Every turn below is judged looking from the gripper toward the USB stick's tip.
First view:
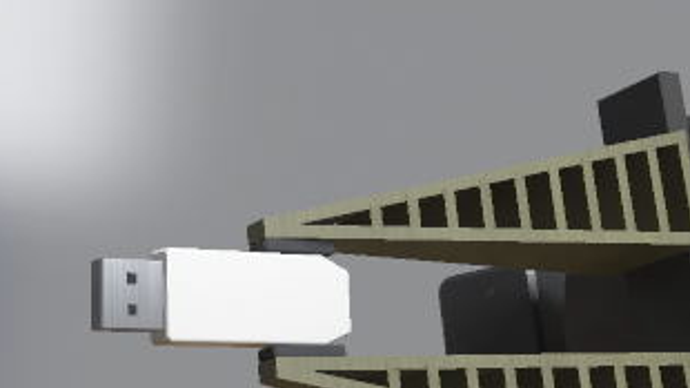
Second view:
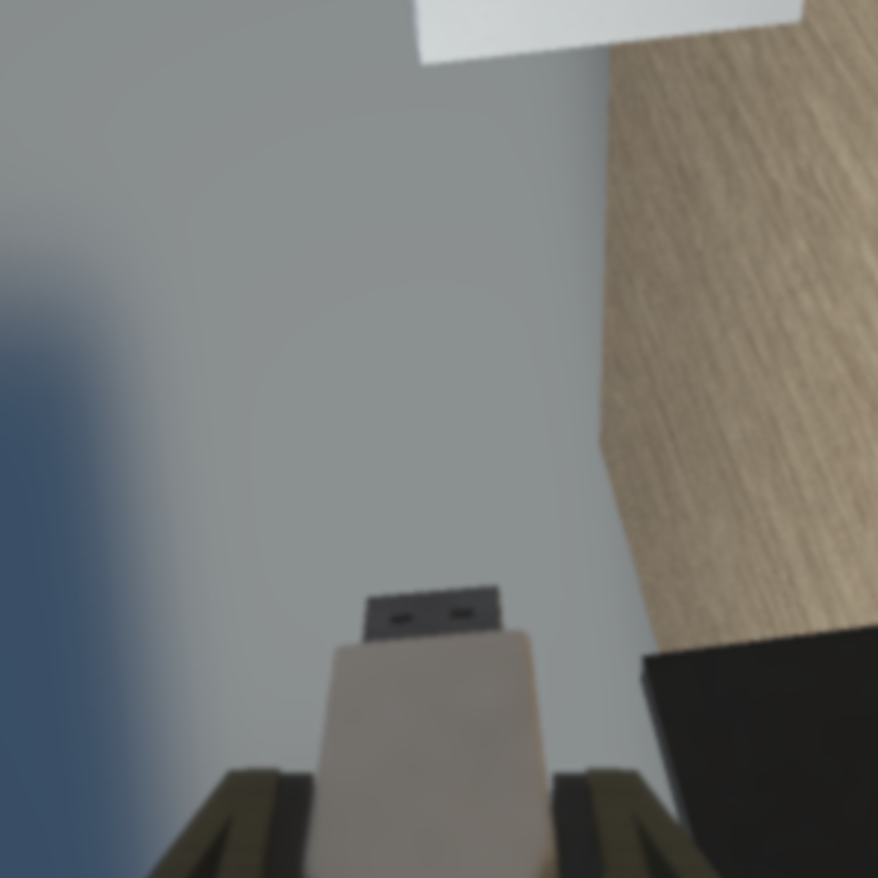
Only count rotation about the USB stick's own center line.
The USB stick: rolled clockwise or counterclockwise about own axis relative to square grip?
counterclockwise
